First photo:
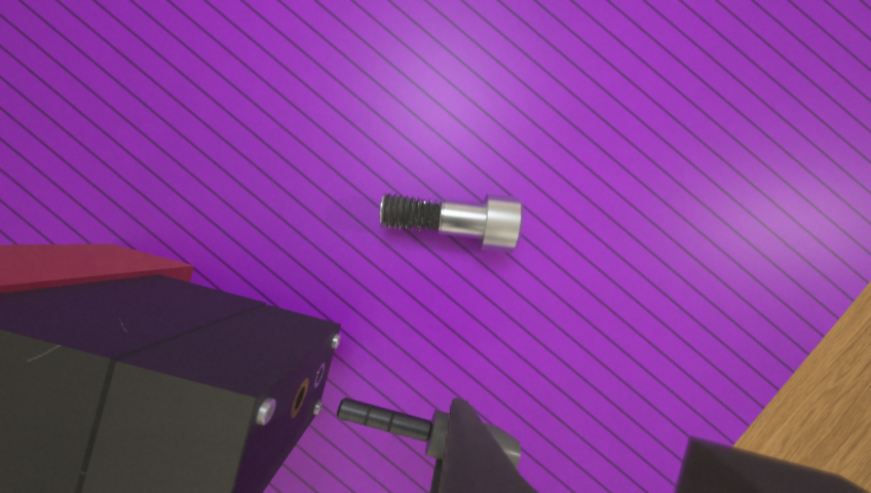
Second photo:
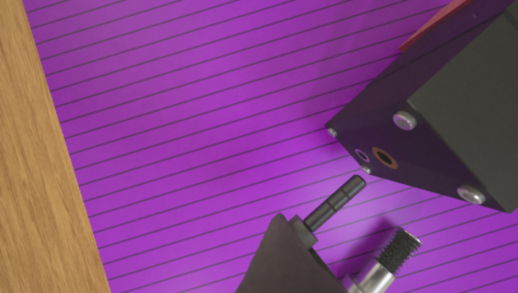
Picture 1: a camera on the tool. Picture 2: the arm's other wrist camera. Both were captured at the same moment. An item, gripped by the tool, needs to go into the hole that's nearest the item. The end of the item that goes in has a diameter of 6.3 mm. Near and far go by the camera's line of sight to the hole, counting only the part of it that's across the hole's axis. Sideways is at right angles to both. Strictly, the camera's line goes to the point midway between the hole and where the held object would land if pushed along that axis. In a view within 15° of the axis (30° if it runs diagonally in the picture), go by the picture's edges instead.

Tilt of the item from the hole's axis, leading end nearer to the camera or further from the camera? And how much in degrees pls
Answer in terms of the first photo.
0 degrees
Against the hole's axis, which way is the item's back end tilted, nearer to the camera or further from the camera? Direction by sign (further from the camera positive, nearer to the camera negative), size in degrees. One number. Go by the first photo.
0
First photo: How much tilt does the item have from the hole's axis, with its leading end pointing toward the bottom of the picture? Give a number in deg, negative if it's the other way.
0
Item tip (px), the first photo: [339, 407]
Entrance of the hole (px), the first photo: [300, 397]
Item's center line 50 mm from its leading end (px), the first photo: [491, 448]
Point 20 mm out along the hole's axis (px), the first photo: [361, 413]
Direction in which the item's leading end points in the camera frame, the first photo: [-0.96, -0.26, -0.01]
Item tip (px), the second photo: [361, 178]
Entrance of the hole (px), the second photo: [384, 157]
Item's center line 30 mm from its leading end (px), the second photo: [307, 227]
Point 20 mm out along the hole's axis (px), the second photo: [348, 190]
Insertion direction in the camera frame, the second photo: [0.74, -0.67, 0.00]
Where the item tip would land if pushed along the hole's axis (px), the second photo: [384, 158]
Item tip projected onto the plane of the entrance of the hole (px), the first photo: [300, 396]
